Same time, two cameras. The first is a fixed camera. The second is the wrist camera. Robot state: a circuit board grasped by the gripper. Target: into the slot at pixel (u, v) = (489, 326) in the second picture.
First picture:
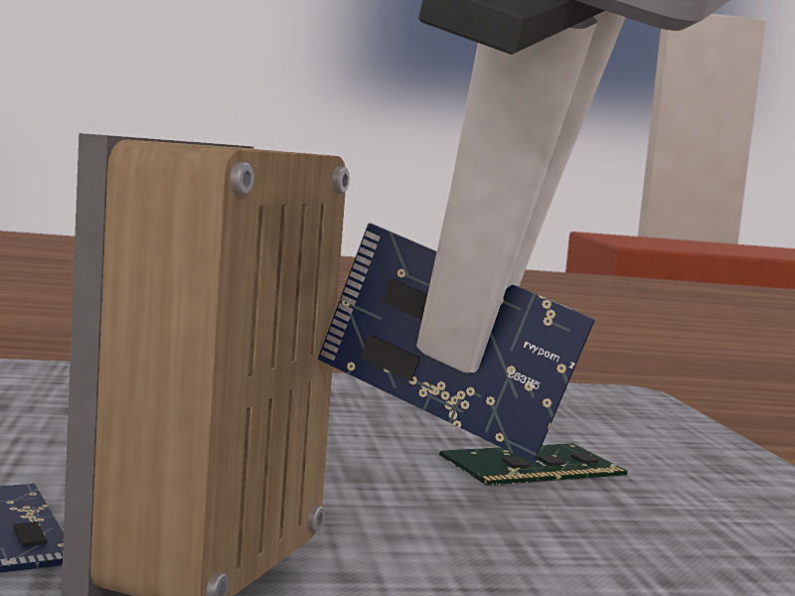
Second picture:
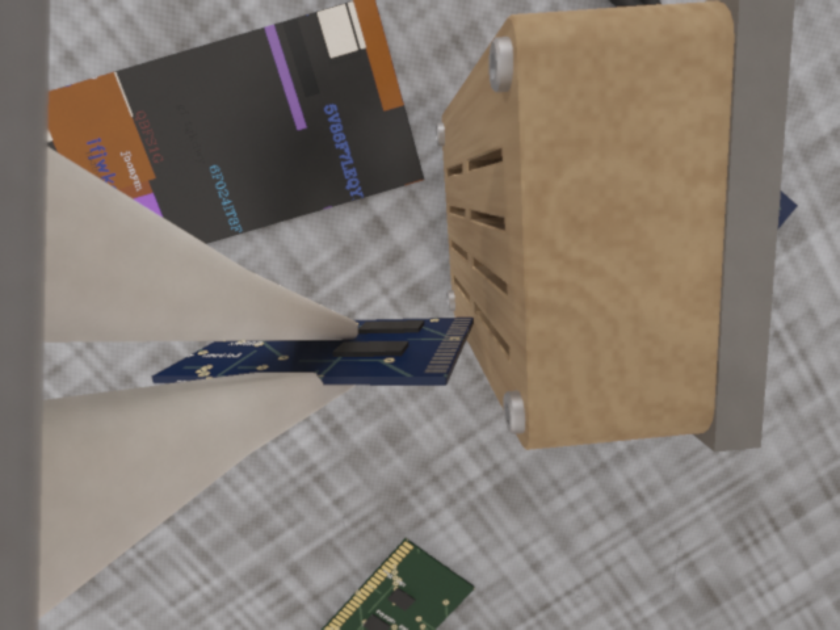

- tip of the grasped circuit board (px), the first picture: (343, 291)
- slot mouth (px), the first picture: (317, 280)
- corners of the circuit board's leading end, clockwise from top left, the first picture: (367, 222), (370, 222), (319, 358), (317, 359)
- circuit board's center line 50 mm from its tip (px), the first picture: (540, 381)
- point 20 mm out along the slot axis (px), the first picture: (399, 290)
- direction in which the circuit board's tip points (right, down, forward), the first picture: [-0.88, -0.39, 0.28]
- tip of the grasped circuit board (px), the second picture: (462, 346)
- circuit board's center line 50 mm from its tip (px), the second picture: (230, 348)
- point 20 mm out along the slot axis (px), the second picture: (381, 336)
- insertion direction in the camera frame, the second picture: [1.00, -0.09, 0.04]
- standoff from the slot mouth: 5 mm
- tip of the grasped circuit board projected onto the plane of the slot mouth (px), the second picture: (487, 343)
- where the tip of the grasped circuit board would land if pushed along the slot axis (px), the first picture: (324, 289)
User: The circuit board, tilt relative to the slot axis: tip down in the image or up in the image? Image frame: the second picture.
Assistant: down
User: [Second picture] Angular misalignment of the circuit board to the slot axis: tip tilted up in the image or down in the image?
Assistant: down
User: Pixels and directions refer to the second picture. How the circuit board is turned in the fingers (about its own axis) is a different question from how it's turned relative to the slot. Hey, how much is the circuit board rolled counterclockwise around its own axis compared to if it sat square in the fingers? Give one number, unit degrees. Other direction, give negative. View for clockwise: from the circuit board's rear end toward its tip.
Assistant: -18.4
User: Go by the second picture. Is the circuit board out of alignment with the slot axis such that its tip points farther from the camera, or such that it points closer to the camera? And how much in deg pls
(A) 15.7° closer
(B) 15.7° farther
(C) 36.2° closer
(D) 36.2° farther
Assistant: A
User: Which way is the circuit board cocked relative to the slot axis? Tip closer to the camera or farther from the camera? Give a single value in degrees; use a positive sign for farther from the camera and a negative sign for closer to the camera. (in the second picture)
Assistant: -15.7
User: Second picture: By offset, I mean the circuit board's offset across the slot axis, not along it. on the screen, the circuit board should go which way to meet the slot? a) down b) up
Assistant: b
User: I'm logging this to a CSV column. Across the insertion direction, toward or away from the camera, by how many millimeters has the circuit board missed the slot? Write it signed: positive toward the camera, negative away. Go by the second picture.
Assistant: -3
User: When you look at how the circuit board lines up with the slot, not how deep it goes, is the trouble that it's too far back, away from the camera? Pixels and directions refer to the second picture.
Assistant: Yes
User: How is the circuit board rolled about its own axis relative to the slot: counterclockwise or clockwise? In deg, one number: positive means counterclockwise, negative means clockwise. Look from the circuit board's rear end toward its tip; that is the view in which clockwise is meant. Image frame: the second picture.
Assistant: -2.1
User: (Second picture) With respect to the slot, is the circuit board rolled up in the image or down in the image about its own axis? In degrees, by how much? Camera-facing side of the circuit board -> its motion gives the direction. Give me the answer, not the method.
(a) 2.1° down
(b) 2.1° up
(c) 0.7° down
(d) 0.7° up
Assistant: a
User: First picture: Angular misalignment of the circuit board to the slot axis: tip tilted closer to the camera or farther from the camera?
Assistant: closer
